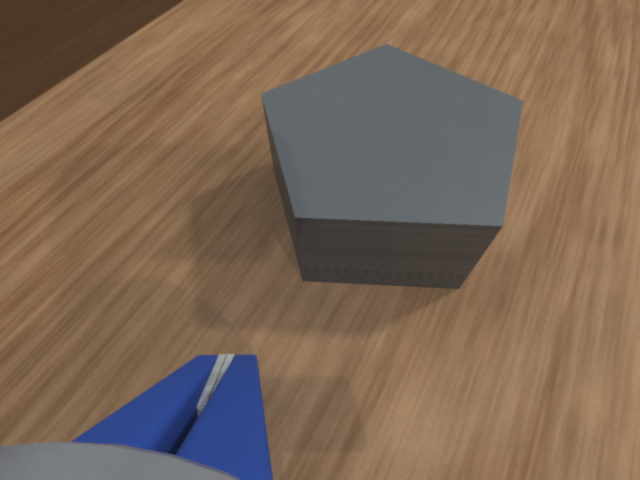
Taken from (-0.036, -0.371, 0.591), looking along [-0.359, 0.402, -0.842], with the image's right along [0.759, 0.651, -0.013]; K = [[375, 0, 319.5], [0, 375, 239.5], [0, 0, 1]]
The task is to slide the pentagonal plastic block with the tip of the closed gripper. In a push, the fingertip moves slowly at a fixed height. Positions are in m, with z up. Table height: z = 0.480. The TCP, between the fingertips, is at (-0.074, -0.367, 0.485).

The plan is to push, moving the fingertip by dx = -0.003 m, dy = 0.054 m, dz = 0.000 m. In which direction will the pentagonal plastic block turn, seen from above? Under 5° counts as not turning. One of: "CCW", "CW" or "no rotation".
no rotation
